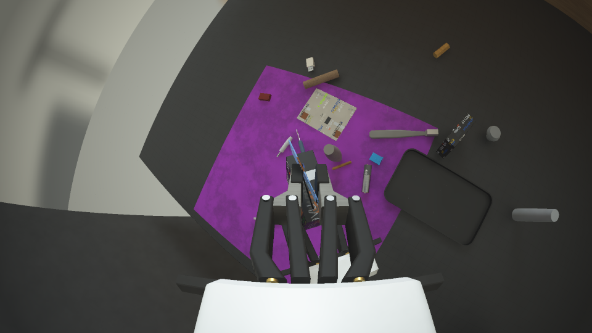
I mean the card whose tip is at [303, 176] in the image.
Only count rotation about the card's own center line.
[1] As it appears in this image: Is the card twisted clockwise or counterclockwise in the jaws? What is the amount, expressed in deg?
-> 26.2 degrees counterclockwise
